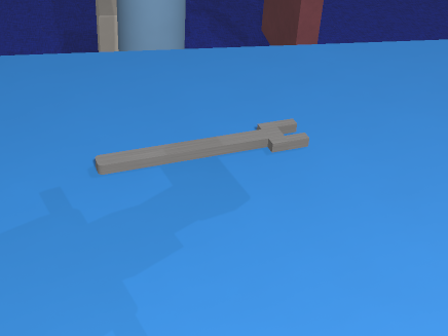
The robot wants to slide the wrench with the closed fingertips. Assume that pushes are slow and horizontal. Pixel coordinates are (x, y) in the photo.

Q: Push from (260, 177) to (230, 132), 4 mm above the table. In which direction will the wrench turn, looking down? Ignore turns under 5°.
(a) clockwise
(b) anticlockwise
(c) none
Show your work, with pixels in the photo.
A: In the photo, it goes mostly up.
The center of mass is at (213, 146).
The push's line passes right of the center of mass.
Pushing up, right of the center of mass, turns it counterclockwise.
Answer: b
